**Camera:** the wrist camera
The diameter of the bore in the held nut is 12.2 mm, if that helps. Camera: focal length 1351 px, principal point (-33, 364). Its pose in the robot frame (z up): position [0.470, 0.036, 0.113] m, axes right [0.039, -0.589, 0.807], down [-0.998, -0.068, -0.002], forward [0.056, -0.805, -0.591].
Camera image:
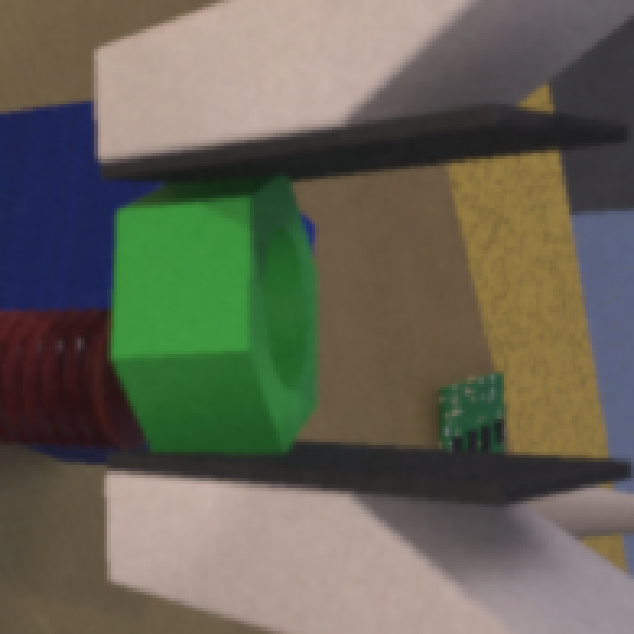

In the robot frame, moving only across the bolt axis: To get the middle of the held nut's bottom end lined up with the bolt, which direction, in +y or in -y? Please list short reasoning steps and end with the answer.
Move down in the image ≈ 4.8 mm, along [-1.00, -0.08, 0.00]
Move away from the camera ≈ 2.7 mm, along [0.08, -1.00, 0.00]
y: 4.8 × -0.08 + 2.7 × -1.0 = -3.1 mm
So: -y
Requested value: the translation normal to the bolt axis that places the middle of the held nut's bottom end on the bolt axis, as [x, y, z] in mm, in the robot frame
[-4.6, -3.1, 0.0]
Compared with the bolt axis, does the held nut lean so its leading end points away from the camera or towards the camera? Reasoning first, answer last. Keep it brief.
If it were straight, the held nut would be seen about 62° from end-on
It's seen about 70° from end-on
Its back end leans 70 - 62 = 8° away from the camera, so its leading end points towards the camera
So: Towards
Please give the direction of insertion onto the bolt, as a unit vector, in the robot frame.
[0.00, 0.00, -1.00]
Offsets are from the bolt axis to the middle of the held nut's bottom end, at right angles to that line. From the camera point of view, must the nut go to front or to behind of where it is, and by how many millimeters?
To behind, 2.7 mm
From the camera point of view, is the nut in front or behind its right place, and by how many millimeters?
In front, 2.7 mm
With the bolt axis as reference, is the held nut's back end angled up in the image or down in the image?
Up
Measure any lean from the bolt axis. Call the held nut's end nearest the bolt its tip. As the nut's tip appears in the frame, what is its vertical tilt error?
Tip tilted down
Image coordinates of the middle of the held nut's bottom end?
(157, 317)
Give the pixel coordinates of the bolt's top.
(136, 378)
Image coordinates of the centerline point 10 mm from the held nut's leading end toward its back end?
(283, 308)
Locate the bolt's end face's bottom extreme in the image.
(137, 448)
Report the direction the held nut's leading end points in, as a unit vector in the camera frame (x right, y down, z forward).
[-0.88, 0.05, 0.47]
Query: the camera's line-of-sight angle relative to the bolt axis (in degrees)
61°
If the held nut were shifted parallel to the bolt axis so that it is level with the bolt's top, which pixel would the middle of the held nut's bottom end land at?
(119, 318)
